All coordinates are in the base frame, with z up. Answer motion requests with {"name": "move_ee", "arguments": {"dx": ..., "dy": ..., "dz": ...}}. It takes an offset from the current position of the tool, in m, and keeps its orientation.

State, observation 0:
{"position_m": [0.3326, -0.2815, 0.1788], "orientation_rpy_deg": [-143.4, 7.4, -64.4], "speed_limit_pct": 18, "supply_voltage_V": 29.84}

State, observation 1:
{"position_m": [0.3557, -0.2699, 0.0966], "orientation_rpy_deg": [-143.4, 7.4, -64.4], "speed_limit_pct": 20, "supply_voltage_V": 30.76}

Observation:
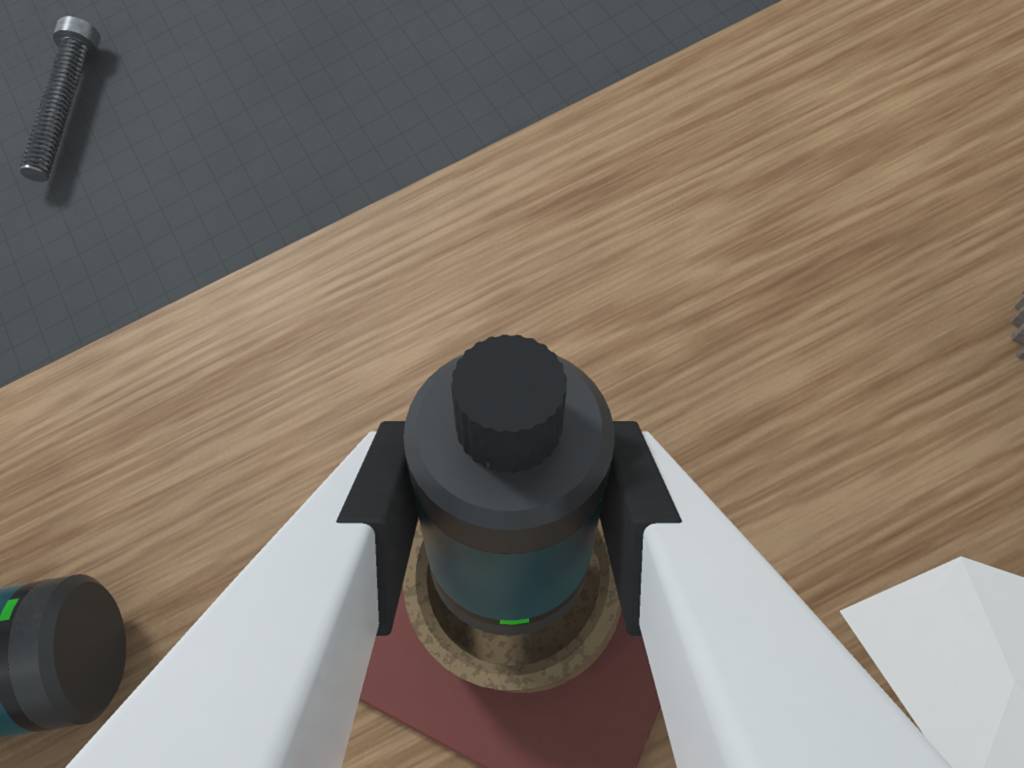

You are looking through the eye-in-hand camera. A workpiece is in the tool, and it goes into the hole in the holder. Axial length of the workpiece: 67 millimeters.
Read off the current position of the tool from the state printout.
[0.3557, -0.2699, 0.0966]
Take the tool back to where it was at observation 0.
{"name": "move_ee", "arguments": {"dx": -0.0231, "dy": -0.0116, "dz": 0.0822}}
